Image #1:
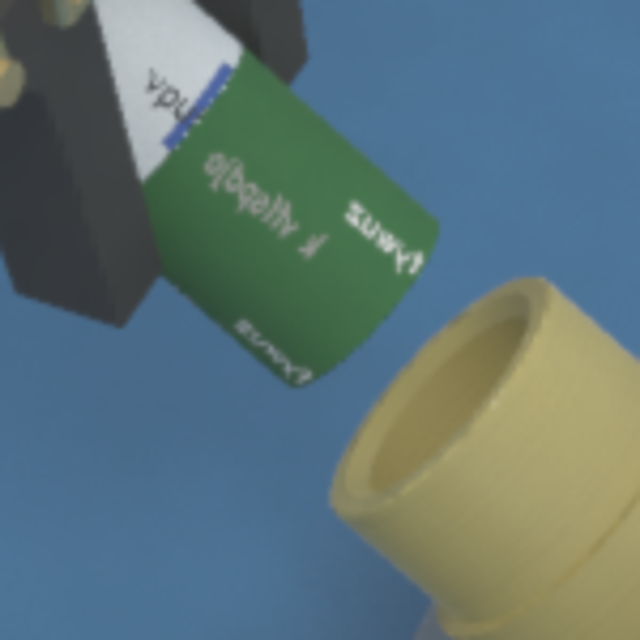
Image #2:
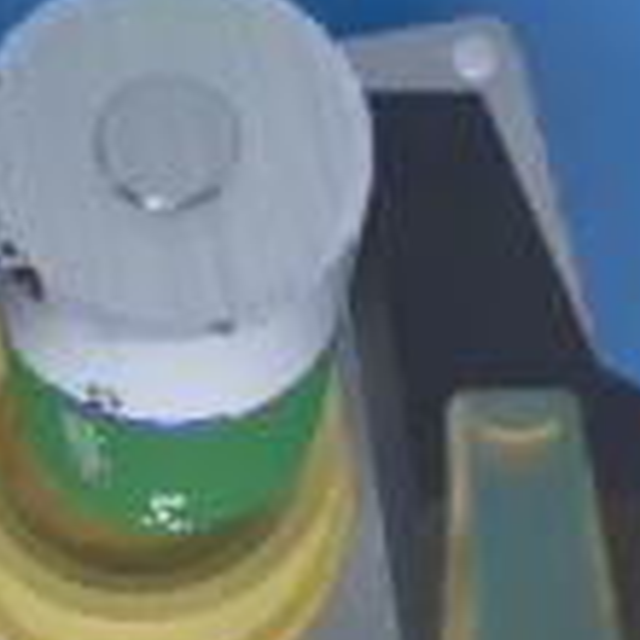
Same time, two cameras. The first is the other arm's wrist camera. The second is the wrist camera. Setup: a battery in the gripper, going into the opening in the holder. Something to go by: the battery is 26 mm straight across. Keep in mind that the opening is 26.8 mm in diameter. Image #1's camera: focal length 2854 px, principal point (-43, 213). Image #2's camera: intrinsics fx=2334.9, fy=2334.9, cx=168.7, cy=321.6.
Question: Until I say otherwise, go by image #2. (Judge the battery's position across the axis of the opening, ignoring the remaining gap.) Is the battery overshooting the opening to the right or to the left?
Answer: right
